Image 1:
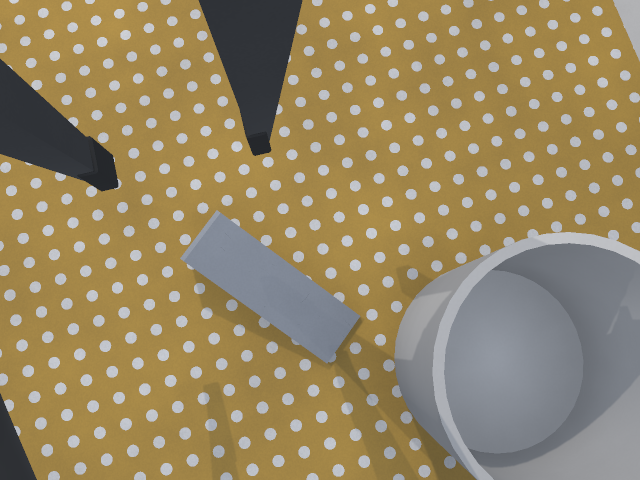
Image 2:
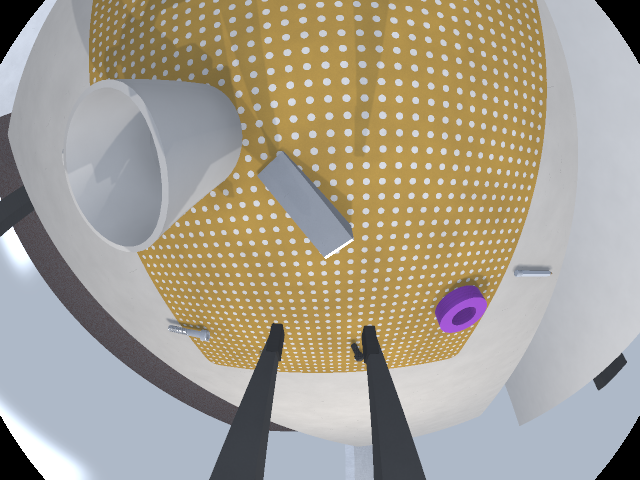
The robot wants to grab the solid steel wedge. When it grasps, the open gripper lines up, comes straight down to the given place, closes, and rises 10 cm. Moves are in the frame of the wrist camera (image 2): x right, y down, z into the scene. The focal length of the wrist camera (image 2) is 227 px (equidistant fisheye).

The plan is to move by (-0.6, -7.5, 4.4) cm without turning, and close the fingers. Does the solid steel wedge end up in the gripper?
No

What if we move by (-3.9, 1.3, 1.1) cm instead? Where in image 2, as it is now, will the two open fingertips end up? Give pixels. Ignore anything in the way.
(228, 337) and (295, 343)

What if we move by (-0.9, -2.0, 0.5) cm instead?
(268, 293) and (345, 295)
